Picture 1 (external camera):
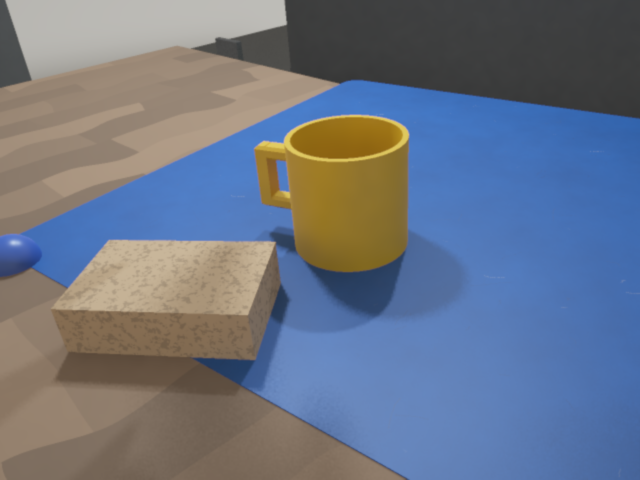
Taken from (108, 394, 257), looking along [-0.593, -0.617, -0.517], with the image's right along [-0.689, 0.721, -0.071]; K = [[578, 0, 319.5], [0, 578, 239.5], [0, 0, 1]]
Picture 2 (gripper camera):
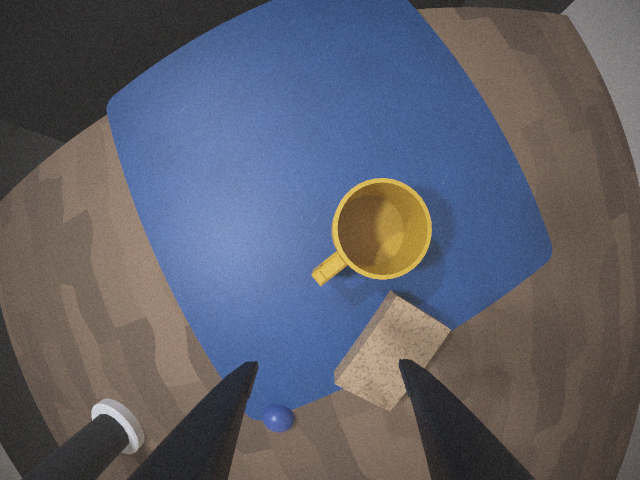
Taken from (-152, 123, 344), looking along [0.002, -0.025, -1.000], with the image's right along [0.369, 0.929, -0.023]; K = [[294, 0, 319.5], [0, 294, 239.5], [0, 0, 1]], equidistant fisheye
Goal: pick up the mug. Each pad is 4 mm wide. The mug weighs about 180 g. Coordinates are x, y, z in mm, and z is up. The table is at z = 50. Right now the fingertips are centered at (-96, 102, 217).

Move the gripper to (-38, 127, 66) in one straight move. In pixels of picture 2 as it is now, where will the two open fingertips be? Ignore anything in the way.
(339, 342) and (404, 339)

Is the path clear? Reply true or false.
false
